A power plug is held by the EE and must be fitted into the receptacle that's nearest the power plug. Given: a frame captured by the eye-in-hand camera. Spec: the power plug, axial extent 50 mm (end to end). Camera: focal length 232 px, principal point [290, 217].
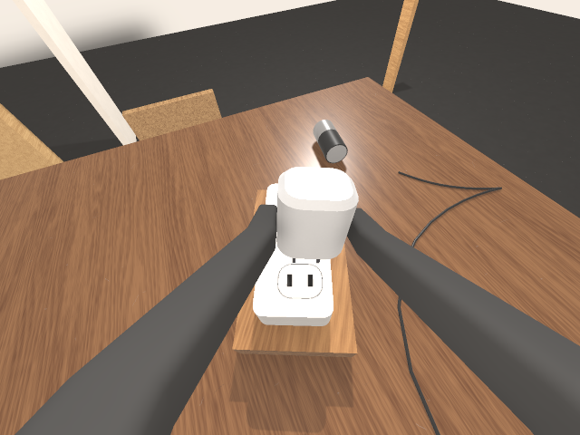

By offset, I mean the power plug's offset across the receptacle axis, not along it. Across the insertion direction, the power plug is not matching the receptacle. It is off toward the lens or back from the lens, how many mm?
Back from the lens, 3 mm.

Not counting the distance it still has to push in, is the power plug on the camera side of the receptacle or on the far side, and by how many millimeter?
On the far side, 3 mm.

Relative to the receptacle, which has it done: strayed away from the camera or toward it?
away

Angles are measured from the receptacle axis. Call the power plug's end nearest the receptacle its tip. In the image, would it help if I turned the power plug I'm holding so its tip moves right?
Yes

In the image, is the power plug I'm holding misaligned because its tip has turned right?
No

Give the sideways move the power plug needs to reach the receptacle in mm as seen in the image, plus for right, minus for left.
-4 mm

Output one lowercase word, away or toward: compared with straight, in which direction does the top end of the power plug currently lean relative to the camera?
away

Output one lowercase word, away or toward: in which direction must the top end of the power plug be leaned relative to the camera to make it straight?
toward
